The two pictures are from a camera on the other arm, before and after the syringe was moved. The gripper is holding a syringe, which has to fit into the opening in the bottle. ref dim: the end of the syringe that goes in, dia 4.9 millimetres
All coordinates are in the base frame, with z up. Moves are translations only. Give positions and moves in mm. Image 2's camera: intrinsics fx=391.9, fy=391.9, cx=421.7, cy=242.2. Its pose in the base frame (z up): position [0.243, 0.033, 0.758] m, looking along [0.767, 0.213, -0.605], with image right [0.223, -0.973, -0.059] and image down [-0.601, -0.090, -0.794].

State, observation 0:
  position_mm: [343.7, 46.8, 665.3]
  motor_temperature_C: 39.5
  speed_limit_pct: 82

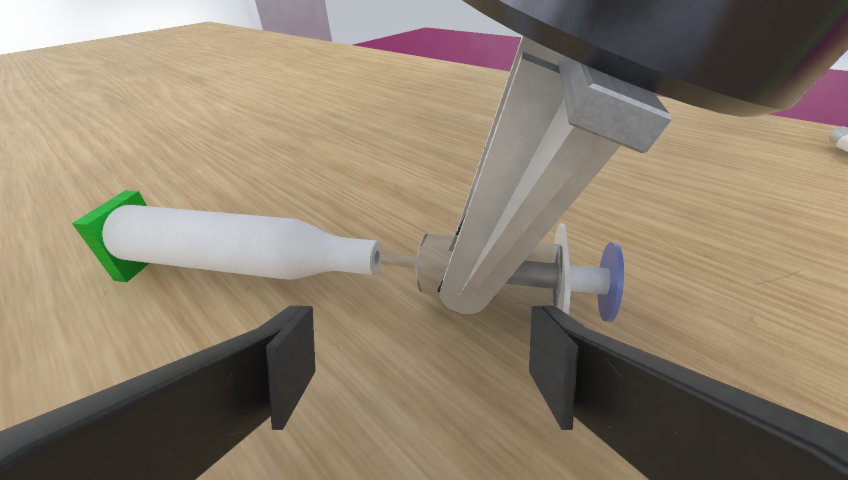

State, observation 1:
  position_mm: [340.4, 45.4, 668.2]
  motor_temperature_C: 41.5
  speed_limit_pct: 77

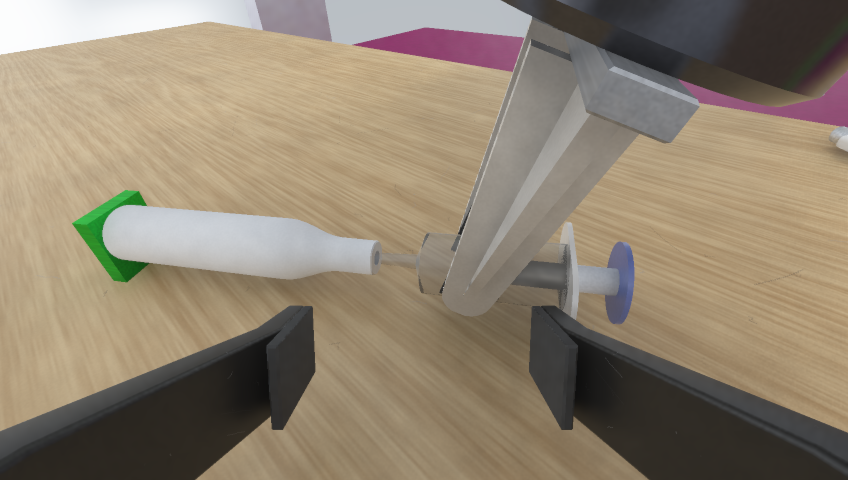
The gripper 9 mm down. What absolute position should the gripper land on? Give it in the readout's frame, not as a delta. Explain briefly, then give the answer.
Now at [340.4, 45.4, 668.2]
Move by [0.0, 0.0, -9.0]
x: 340.4 + 0.0 = 340.4
y: 45.4 + 0.0 = 45.4
z: 668.2 - 9.0 = 659.2
Answer: [340.4, 45.4, 659.2]

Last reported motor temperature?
41.5 C
